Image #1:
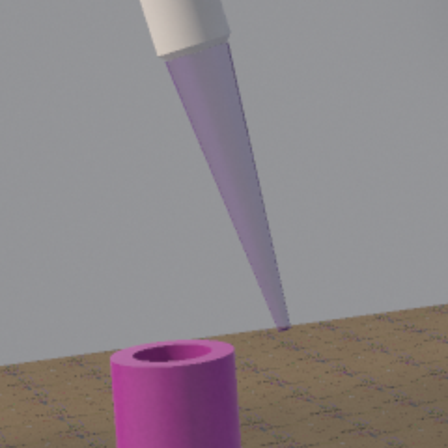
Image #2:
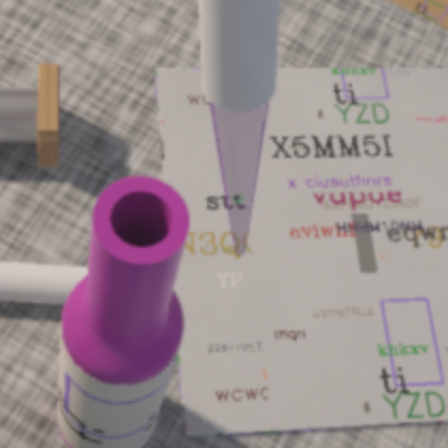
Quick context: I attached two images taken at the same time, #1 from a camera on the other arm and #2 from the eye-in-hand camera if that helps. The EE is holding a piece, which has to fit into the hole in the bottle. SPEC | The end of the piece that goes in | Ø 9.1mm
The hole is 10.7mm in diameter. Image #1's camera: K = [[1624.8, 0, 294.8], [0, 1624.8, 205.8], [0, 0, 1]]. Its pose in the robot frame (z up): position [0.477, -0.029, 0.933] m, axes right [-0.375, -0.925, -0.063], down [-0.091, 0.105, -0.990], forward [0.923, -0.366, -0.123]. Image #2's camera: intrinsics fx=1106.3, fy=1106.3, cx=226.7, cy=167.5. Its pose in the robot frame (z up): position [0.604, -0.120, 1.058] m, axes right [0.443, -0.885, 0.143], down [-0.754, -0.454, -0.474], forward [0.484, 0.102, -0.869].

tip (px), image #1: [284, 329]
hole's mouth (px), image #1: [172, 352]
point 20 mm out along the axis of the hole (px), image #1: [161, 205]
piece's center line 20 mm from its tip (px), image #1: [241, 193]
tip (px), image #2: [240, 251]
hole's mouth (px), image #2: [141, 218]
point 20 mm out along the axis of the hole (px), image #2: [151, 162]
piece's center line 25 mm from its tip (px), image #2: [239, 158]
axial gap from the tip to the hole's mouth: 0.4 mm
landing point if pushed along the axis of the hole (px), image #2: [239, 252]
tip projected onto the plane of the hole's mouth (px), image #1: [284, 332]

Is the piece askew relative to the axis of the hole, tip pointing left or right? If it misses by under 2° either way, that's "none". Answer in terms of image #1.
right

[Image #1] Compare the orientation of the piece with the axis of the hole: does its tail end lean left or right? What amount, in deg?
13.6° left

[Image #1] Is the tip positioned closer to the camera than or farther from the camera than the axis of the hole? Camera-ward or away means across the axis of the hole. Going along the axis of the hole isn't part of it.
farther

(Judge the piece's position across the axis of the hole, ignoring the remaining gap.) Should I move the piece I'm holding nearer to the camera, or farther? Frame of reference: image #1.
I should move it nearer.
